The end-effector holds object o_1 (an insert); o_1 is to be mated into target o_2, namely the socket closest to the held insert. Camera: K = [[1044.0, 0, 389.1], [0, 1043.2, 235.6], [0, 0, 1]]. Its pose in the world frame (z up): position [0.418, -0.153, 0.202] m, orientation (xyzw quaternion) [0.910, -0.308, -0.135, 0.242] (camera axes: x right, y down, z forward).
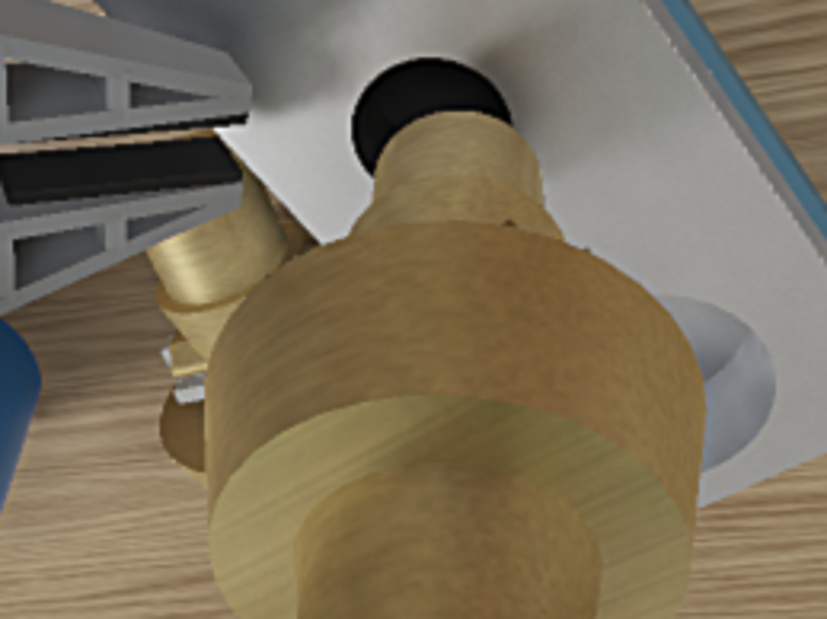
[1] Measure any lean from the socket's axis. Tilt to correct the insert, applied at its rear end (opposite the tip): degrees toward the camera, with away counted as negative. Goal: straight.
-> 3°

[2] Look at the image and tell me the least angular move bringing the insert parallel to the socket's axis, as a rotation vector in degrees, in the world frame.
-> [-3, 1, 0]

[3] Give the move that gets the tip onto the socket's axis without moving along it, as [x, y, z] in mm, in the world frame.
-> [-2.2, 5.3, 0.0]

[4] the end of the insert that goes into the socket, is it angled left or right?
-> left

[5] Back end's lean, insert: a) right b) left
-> a

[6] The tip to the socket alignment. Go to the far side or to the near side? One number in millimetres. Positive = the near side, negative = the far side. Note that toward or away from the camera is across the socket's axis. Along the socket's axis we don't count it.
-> 2.3

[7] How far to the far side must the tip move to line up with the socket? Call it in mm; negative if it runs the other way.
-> -2.3

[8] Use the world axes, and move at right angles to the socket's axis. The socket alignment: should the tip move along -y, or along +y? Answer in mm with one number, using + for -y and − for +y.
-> -5.3

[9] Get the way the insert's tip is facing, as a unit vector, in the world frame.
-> [0.01, 0.06, -1.00]

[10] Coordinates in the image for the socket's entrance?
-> (431, 133)

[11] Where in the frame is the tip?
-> (458, 180)

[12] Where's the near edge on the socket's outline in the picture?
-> (439, 57)

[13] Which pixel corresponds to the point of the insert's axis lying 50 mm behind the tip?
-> (451, 399)

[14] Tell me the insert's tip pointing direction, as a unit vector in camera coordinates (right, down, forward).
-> [0.07, -0.57, 0.82]

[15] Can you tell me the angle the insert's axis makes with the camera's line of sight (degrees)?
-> 32°

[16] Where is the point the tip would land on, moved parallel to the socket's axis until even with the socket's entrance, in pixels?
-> (460, 149)

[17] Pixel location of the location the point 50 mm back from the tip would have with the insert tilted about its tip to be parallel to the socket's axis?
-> (440, 382)
